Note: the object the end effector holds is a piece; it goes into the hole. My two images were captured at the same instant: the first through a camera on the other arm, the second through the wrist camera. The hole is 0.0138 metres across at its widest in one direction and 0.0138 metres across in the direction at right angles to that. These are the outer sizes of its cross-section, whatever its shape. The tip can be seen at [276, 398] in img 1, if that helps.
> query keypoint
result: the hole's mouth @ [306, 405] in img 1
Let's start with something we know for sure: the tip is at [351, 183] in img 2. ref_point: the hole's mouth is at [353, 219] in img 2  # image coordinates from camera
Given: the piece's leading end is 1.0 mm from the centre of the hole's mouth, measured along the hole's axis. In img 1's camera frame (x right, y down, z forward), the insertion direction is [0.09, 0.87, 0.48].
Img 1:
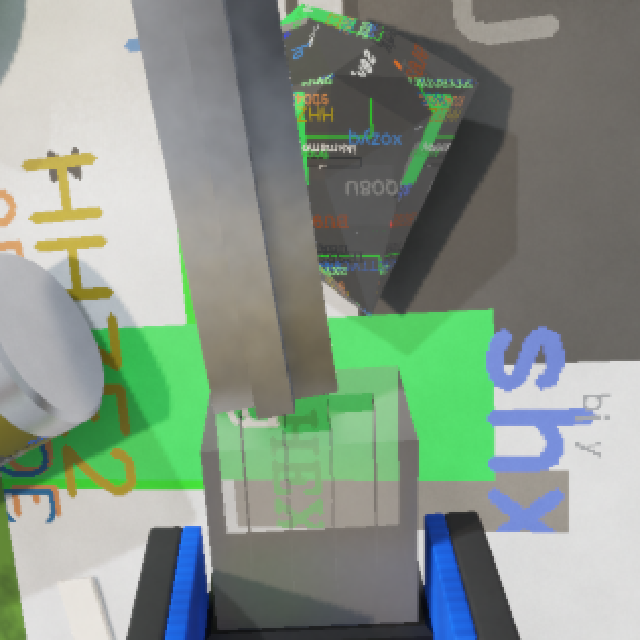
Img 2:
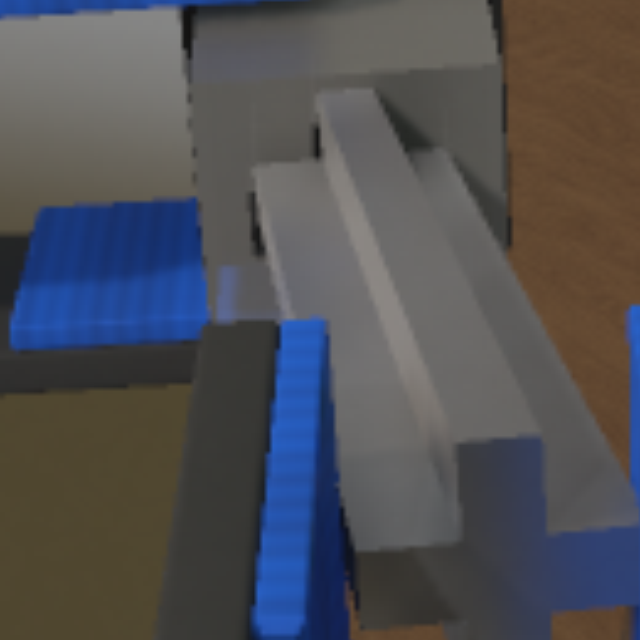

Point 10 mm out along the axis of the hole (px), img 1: [301, 310]
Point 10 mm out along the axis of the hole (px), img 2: [356, 278]
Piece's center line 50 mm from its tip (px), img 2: [453, 444]
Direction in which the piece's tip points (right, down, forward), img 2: [-0.06, -0.31, 0.95]
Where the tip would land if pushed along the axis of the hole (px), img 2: [351, 177]
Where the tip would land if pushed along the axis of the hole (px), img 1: [277, 407]
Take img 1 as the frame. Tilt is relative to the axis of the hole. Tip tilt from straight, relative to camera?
5° toward the camera.
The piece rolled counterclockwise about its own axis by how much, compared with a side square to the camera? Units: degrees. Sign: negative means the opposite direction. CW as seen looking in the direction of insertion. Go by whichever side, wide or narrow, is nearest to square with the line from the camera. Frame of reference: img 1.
-4
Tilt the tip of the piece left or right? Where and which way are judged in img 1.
Left
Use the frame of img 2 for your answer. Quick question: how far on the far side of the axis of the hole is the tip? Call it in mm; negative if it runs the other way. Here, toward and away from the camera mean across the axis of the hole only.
-3
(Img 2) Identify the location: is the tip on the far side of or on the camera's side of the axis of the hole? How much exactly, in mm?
Camera's side, 3 mm
